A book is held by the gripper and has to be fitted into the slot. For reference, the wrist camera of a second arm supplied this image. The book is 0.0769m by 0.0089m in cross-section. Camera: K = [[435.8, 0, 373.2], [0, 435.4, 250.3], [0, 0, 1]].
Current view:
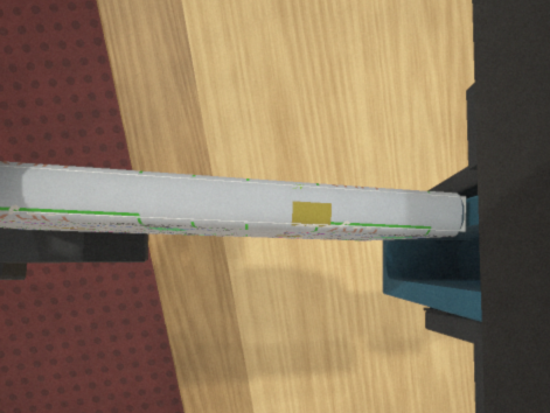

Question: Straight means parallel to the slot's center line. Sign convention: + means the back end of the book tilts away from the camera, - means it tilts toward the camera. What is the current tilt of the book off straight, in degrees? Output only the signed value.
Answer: -2.9
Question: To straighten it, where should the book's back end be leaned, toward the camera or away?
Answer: It should be leaned away from the camera.
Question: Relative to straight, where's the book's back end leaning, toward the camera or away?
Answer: It's leaning toward the camera.
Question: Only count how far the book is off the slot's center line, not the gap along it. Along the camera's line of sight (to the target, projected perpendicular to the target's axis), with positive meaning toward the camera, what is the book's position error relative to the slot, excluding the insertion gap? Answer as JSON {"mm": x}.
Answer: {"mm": -9.5}
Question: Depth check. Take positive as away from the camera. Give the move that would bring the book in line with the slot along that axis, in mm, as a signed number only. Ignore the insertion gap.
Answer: -9.5
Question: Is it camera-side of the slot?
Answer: No.
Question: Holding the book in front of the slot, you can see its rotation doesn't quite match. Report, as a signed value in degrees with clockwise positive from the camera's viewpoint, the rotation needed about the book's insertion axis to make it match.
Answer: -1.9 degrees
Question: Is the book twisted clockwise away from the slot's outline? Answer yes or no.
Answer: Yes
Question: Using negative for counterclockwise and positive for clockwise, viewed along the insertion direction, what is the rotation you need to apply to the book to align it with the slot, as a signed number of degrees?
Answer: -1.9°
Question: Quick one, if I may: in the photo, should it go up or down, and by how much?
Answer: Down, 9.5 mm
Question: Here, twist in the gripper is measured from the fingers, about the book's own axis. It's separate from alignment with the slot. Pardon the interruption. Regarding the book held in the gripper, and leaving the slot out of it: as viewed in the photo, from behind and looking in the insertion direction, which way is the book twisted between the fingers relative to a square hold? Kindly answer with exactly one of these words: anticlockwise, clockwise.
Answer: clockwise
